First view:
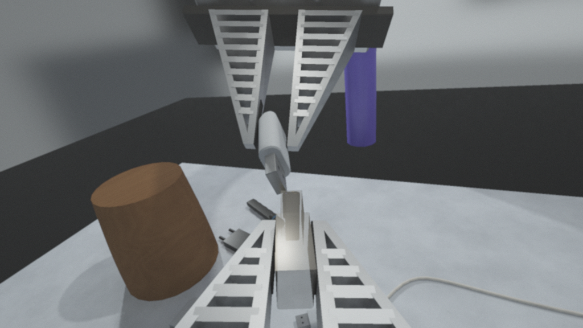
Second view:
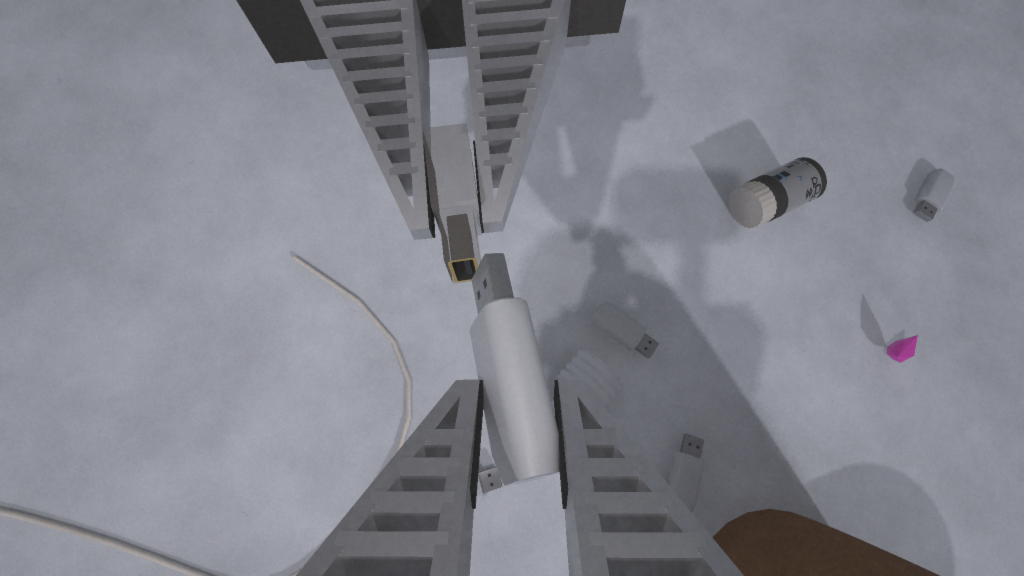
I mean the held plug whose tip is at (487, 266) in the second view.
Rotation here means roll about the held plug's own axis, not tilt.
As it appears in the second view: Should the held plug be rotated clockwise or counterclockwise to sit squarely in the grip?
Counterclockwise
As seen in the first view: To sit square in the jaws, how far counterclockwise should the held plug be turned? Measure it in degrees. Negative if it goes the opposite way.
-19
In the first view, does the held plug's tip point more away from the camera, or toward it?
Toward
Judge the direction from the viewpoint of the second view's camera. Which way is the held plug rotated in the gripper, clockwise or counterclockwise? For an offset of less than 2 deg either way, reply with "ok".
Clockwise
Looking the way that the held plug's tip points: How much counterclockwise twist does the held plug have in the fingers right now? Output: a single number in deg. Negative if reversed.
-19
